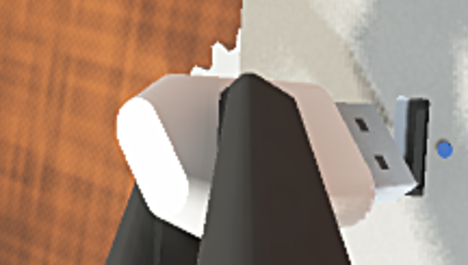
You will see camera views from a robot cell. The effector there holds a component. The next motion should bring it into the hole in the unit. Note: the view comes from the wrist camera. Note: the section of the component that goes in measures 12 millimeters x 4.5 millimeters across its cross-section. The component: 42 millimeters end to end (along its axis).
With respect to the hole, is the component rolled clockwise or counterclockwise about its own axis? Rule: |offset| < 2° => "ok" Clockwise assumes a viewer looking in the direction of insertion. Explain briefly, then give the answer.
Across its tip, its midline runs from (361, 112) to (405, 194)
Matched to the hole, that would run from (386, 104) to (380, 200)
So it's rolled about 37° counterclockwise
Answer: Counterclockwise

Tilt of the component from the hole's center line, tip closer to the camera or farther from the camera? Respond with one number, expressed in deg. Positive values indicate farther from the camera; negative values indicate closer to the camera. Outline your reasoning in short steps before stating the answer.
If it were straight, the component would be seen about 33° from end-on
It's seen about 32° from end-on
Its tail end leans 33 - 32 = 1° closer to the camera, so its tip points farther from the camera
Answer: 1

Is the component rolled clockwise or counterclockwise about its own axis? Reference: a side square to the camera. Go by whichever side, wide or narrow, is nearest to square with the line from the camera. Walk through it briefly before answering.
Across its tip, its midline runs from (361, 112) to (405, 194)
Square to the camera, that would run from (382, 104) to (384, 201)
So it's rolled about 31° counterclockwise
Answer: Counterclockwise

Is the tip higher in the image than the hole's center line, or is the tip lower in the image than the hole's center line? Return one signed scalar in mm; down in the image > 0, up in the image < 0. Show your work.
Tip at (383, 153), hole at (409, 146)
Gap along the axis ≈ 6.1 mm
Pushed straight in, it lands at (409, 152)
Its miss has a component of 5.5 px down in the image
Scale that way ≈ 7.77 px/mm
Offset = 5.5 / 7.77 = 0.7 mm
Answer: 0.7

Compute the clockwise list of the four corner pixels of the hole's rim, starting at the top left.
(396, 96), (430, 98), (423, 197), (389, 193)

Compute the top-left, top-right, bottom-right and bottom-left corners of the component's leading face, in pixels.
(349, 122), (374, 102), (418, 185), (392, 203)

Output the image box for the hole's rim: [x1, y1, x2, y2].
[389, 96, 430, 197]

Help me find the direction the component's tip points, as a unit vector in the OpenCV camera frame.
[0.61, -0.04, 0.79]

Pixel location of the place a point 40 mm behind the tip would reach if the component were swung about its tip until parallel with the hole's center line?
(159, 160)
